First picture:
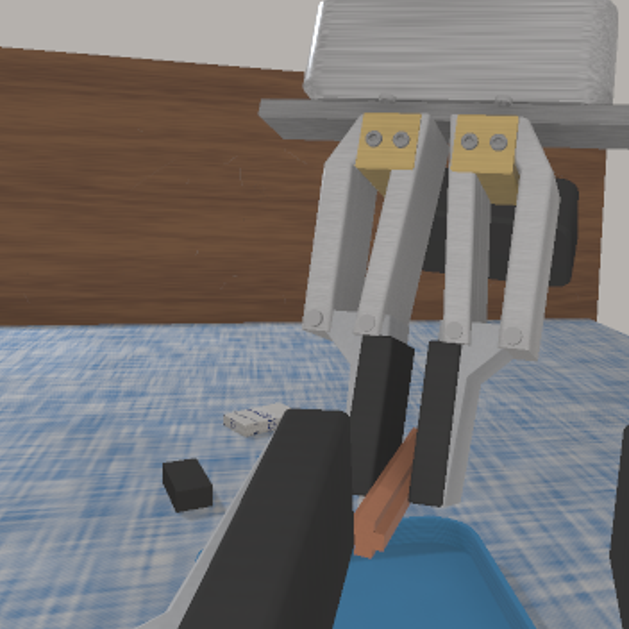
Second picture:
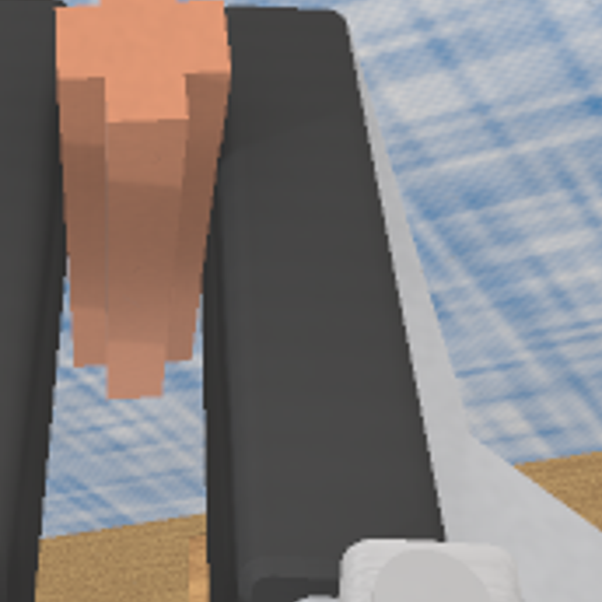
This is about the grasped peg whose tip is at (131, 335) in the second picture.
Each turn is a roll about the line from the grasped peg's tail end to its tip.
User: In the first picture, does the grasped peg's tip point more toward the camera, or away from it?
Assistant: Toward
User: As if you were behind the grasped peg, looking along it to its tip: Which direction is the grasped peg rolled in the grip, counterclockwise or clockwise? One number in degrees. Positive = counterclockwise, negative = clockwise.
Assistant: 6
